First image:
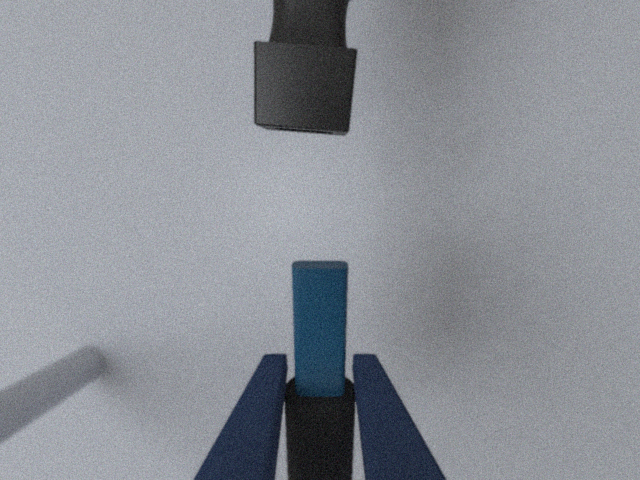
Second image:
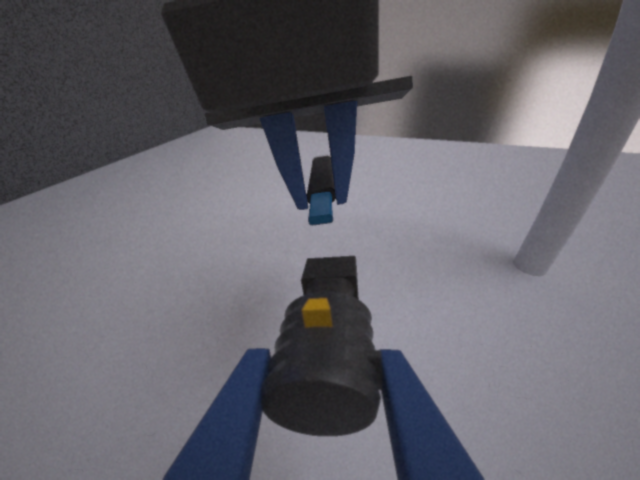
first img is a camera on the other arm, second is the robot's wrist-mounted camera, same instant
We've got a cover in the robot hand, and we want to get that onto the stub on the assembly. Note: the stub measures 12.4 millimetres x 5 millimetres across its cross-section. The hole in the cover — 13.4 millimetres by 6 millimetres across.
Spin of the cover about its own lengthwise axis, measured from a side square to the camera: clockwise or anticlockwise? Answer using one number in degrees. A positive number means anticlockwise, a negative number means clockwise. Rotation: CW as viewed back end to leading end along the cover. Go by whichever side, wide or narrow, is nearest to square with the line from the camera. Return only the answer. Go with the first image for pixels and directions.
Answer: -6
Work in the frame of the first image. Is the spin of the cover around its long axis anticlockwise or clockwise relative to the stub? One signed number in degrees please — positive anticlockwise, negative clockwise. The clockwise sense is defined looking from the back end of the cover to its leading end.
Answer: -2
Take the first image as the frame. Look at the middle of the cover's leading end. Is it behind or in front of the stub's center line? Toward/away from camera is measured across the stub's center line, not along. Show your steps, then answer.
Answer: The first image: leading end at (304, 130), stub at (320, 264)
The second image: leading end at (332, 269), stub at (320, 219)
Let g be the gap along the axis, d the offset away from the first image's camera, and s the offset to the right in the first image
s ≈ -3.4 mm
In the first image it looks 30.4 mm out along the axis: 0.94 g + 0.34 d + 0.01 s = 30.4
In the second image it looks 20.2 mm out along the axis: 0.42 g + 0.89 d + 0.19 s = 20.2
Solving: g = 28.8 mm, d = 9.8 mm
So: Behind
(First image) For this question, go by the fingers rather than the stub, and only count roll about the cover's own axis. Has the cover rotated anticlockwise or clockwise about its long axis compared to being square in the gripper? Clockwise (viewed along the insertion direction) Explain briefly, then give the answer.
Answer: Across its leading end, its midline runs from (260, 127) to (347, 134)
Square in the fingers, that would run from (262, 128) to (347, 133)
So it's rolled about 7° anticlockwise
So: Anticlockwise
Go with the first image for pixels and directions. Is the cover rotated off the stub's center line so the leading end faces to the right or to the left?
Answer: Left
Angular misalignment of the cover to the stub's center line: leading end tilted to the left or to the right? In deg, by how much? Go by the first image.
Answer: 4 degrees left
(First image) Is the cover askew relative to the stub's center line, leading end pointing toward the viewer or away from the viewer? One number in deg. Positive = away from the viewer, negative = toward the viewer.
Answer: 4
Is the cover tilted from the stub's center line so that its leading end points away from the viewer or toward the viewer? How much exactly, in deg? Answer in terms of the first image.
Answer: 4 degrees away
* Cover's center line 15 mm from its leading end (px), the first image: (307, 54)
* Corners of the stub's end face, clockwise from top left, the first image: (292, 260), (347, 260), (349, 268), (290, 268)
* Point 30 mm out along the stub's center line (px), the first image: (320, 116)
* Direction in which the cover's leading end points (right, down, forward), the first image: [-0.07, 0.95, 0.31]
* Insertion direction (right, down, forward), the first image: [0.00, 0.97, 0.25]
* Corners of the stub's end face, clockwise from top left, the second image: (307, 217), (332, 213), (333, 222), (309, 226)
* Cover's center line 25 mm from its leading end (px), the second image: (328, 311)
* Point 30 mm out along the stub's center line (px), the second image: (319, 252)
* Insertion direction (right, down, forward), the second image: [0.01, -0.49, 0.87]
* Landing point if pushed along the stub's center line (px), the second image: (330, 236)
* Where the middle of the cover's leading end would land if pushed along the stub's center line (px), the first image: (305, 251)
